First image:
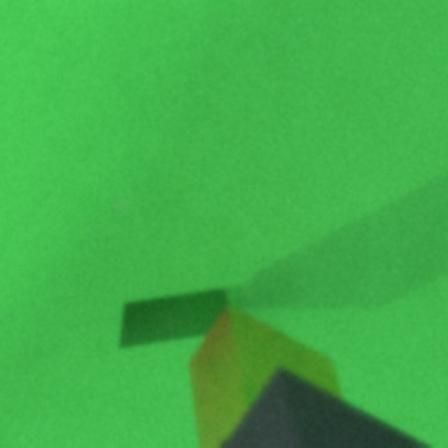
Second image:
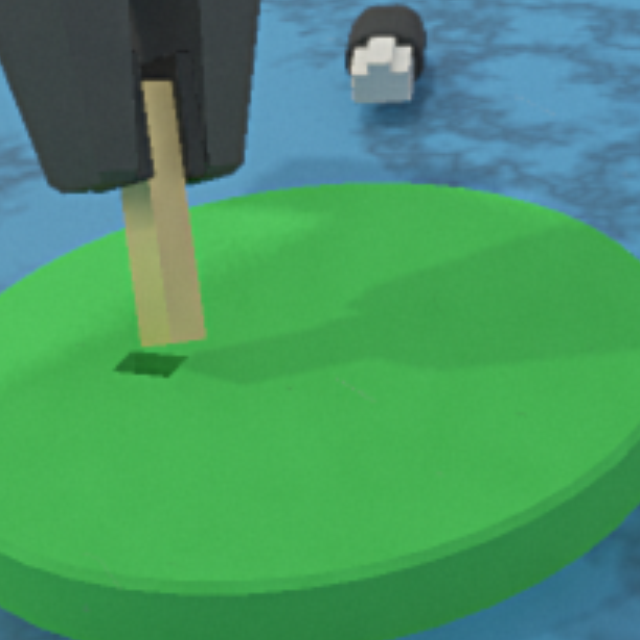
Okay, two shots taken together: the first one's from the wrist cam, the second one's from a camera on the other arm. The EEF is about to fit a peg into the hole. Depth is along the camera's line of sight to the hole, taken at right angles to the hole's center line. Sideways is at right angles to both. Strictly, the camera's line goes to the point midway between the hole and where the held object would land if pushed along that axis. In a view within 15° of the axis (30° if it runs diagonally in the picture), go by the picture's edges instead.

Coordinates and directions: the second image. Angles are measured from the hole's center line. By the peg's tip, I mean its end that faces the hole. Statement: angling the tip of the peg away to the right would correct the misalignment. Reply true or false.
true
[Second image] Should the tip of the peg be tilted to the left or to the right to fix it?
The tip should be tilted to the right.
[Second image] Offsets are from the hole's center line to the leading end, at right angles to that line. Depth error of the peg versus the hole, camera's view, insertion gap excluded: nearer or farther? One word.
nearer
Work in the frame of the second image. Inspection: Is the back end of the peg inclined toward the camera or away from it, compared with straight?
The back end is inclined 29° away from the camera.
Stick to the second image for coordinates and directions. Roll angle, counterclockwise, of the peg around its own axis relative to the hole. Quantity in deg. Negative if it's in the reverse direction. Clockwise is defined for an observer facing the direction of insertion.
-30
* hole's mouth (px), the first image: (181, 317)
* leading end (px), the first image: (260, 360)
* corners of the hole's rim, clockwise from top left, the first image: (123, 302), (246, 284), (236, 330), (118, 349)
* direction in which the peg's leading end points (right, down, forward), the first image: [0.00, -0.29, 0.96]
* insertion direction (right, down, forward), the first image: [-0.21, -0.67, 0.71]
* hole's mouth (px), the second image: (150, 363)
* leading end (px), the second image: (173, 342)
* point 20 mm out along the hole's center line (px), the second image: (122, 233)
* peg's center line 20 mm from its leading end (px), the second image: (153, 194)
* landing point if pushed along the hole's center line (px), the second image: (178, 368)
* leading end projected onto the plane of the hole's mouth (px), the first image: (243, 310)
